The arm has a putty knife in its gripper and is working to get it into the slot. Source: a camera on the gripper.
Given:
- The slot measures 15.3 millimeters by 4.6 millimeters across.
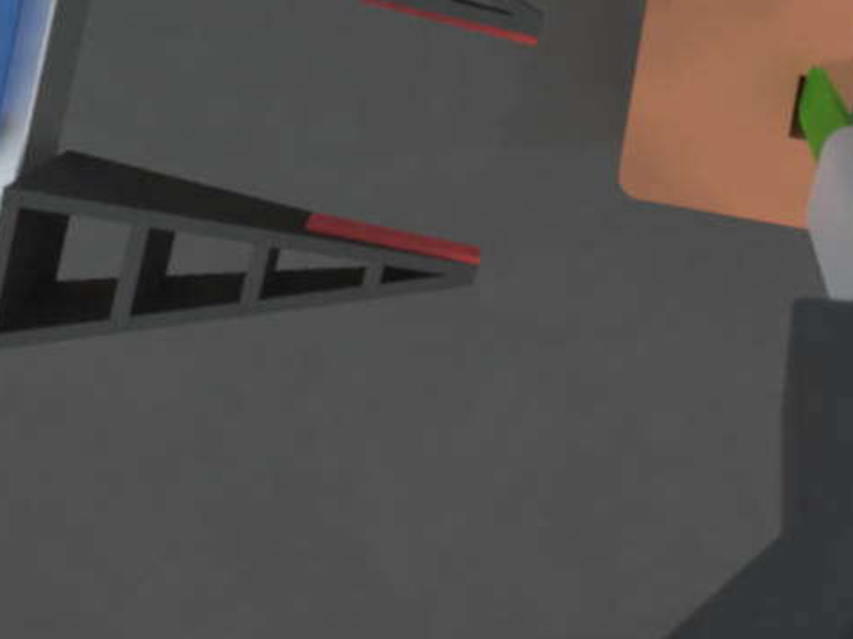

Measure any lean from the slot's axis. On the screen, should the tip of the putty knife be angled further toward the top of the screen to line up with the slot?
No
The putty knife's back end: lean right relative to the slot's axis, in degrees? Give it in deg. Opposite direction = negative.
1.4
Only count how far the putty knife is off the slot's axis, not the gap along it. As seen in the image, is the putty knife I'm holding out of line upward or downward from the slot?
upward
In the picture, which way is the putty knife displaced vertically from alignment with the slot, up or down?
Up
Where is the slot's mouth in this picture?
[803, 107]
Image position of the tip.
[807, 86]
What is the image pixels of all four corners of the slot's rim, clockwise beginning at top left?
[799, 74], [818, 77], [807, 140], [788, 137]
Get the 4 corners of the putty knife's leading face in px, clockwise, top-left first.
[810, 65], [815, 66], [804, 106], [799, 105]
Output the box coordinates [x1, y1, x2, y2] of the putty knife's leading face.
[799, 65, 815, 106]
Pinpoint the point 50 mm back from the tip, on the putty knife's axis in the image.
[836, 146]
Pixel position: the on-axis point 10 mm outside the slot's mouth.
[806, 113]
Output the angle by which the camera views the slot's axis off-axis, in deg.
8.7°
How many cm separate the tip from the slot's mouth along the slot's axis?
Unclear when looking along the axis: about 0.00 to 2.20 cm. A side view would help.
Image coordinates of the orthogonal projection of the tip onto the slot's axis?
[803, 108]
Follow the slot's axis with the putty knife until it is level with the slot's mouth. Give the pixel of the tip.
[807, 85]
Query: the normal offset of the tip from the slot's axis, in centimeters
0.53 cm
